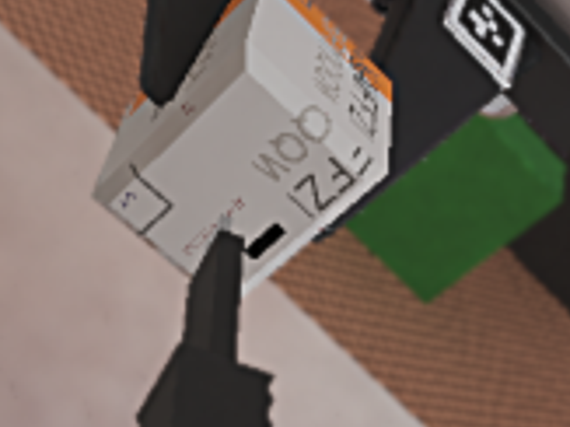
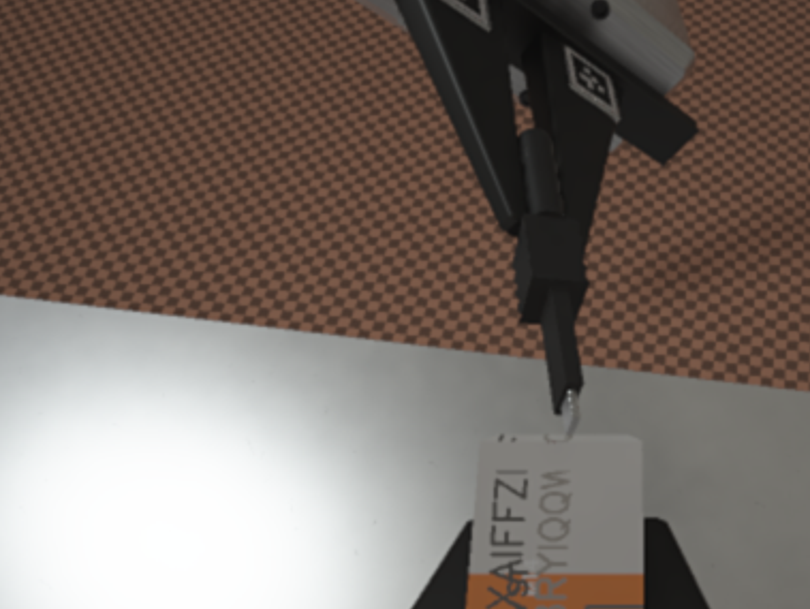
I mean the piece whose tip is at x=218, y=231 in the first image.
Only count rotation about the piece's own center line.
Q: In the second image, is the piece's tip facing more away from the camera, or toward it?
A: Toward

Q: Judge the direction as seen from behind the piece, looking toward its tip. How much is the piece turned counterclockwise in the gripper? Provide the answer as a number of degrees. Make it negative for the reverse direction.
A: -25

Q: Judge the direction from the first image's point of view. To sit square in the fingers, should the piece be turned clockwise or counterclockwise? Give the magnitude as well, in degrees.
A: Counterclockwise, 25°
